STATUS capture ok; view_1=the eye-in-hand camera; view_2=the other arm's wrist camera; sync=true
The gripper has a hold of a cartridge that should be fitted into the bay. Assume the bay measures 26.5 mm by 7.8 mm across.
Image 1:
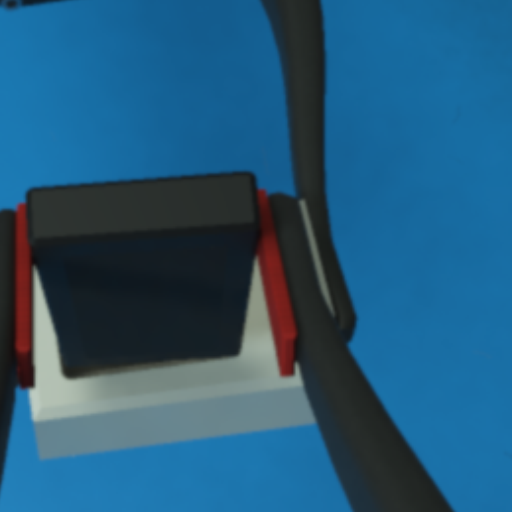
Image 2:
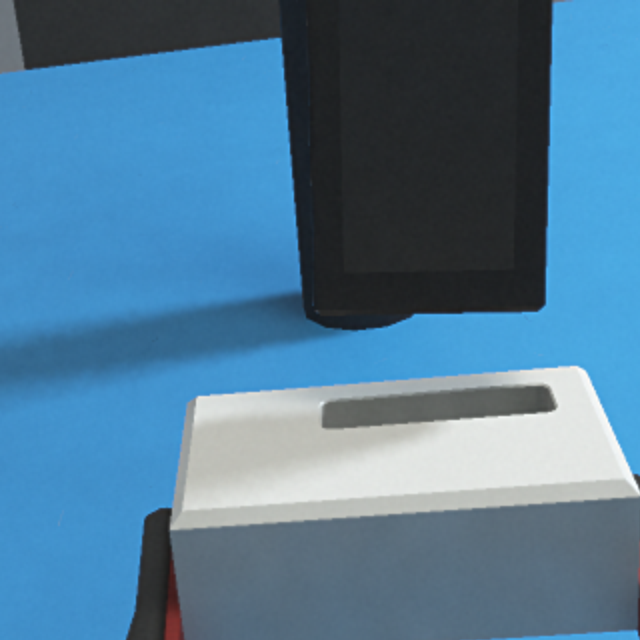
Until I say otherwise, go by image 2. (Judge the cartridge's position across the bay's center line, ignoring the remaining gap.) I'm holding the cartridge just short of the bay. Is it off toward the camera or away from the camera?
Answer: It's off away from the camera.
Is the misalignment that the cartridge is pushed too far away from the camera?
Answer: Yes
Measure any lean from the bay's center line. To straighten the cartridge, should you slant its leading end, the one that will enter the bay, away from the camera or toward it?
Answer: away
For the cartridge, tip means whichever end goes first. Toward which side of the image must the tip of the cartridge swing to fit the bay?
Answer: Right
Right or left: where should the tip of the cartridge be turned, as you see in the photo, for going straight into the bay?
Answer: right
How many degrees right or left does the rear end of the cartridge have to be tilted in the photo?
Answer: 2° left.
